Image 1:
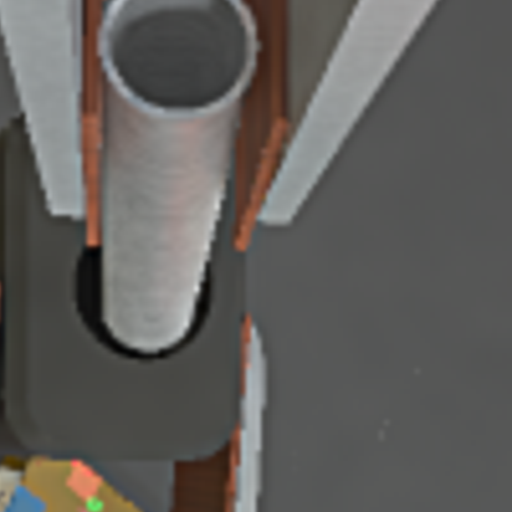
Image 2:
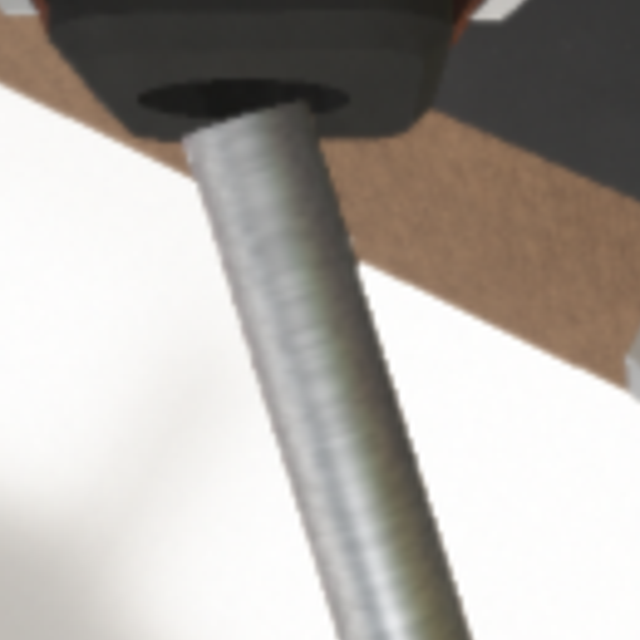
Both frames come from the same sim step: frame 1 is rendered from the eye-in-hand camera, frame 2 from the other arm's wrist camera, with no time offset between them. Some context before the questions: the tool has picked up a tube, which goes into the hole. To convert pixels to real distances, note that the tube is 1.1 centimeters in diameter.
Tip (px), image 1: [148, 306]
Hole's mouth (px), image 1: [144, 287]
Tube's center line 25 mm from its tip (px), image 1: [154, 257]
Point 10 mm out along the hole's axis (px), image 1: [170, 280]
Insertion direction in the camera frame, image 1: [-0.37, 0.01, 0.93]
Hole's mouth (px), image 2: [244, 100]
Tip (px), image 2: [244, 119]
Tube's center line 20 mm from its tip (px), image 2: [315, 350]
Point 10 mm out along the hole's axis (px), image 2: [245, 217]
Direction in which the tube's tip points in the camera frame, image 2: [-0.30, -0.95, 0.02]
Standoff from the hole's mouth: 2.1 mm
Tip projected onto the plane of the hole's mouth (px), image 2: [244, 95]
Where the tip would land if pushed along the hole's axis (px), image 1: [143, 307]
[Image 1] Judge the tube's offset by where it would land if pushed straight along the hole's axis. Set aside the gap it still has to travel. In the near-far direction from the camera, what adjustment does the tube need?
Move it farther from the camera.
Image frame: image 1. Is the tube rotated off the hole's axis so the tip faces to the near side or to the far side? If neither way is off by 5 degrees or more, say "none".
Far side
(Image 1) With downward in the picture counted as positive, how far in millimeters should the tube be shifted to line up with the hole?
-2.4 mm
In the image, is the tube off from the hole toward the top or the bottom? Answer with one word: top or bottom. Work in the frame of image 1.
bottom
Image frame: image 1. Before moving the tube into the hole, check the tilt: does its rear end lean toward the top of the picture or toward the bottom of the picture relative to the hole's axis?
Up
